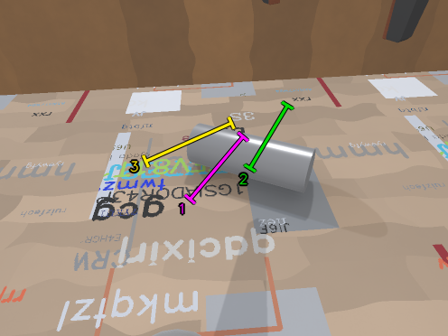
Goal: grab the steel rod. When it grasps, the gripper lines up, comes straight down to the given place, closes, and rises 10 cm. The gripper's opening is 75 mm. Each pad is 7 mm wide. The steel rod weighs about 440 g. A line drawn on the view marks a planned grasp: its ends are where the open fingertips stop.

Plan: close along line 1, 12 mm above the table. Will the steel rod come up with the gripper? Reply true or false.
true
